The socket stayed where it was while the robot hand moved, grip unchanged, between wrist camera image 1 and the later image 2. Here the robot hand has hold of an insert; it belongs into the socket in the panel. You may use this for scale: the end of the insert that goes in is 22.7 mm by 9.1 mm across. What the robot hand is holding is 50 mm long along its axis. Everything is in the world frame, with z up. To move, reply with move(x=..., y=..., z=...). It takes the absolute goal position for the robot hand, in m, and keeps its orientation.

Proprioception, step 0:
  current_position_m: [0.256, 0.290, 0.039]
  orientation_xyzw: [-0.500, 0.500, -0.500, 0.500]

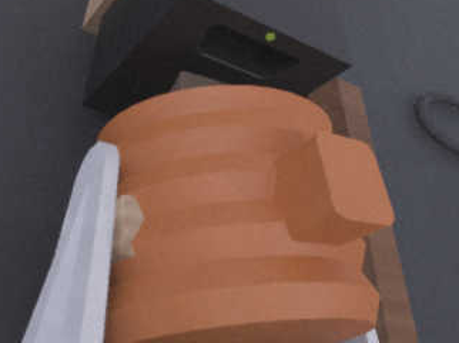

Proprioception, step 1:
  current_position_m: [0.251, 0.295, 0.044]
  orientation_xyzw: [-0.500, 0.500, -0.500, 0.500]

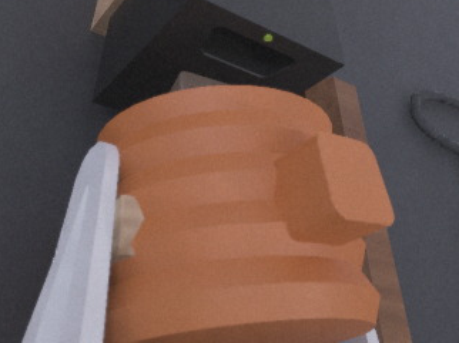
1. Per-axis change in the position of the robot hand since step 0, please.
[-0.005, 0.005, 0.005]

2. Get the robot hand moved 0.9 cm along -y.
move(x=0.251, y=0.286, z=0.044)
